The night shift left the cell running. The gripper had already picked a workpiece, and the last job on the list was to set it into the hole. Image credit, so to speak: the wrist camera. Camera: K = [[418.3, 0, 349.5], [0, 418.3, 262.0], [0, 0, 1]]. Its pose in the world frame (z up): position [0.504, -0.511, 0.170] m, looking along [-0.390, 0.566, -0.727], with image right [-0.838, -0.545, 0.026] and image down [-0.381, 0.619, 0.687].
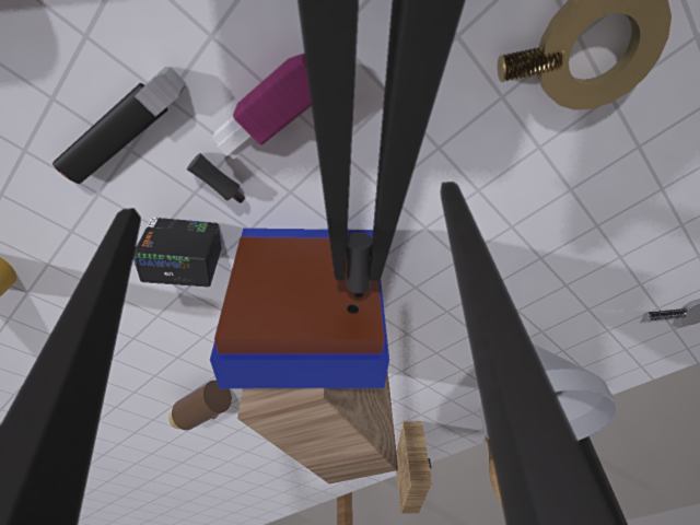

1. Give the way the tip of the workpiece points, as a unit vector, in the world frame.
[-0.55, 0.83, 0.01]
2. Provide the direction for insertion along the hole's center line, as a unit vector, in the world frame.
[-0.51, 0.86, 0.00]
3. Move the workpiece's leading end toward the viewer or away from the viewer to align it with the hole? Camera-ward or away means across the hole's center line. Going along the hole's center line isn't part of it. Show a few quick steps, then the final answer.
Tip at [358, 294], hole at [353, 308]
Gap along the axis ≈ 5.5 mm
Pushed straight in, it lands at [357, 303]
Its miss has a component of 5.8 px away from the viewer
Scale that way ≈ 1.9 px/mm
Offset = 5.8 / 1.9 = 3.1 mm
Answer: toward
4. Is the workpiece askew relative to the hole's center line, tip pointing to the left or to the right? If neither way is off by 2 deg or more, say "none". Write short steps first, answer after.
Tip at [358, 294]
20 mm back along its center line: [358, 256]
If it were straight, that would be at [361, 256]
The difference has a component of 2.7 px to the left
At about 2.76 px/mm, that's 2.7 / 2.76 = 1.0 mm
Its back end leans asin(1.0 / 20) = 3° that way, so its tip points to the right
Answer: right
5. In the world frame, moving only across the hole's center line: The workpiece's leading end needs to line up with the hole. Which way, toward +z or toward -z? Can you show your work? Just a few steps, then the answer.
Move to the right ≈ -1.6 mm, along [-0.86, -0.51, 0.09]
Move away from the viewer ≈ -3.0 mm, along [-0.08, -0.05, -1.00]
z: -1.6 × 0.09 + -3.0 × -1.0 = 2.9 mm
Answer: +z
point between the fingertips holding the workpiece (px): [357, 276]
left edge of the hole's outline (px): [347, 308]
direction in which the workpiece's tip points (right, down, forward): [0.01, 0.74, 0.68]
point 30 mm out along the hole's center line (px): [357, 252]
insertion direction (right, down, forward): [-0.04, 0.73, 0.69]
